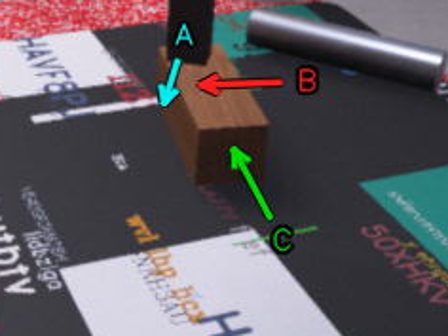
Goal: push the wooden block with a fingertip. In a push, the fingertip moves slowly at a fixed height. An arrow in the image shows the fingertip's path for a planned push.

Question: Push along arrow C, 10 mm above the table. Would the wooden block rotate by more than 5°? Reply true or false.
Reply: false
